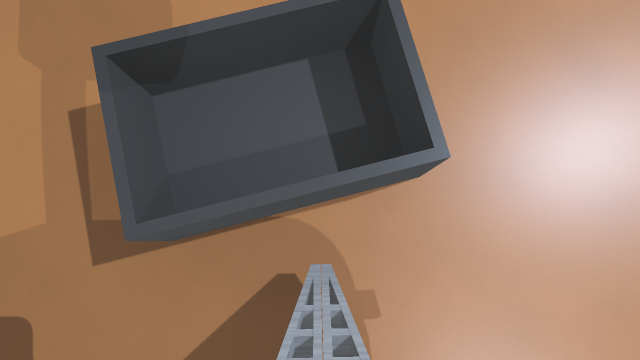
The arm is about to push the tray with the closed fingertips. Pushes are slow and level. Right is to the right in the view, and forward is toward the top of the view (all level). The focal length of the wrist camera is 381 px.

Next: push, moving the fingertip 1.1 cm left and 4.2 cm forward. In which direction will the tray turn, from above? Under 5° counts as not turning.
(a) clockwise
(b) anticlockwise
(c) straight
c

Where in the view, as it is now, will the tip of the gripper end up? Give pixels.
(290, 165)

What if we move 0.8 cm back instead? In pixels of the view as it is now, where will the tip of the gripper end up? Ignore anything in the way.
(321, 308)
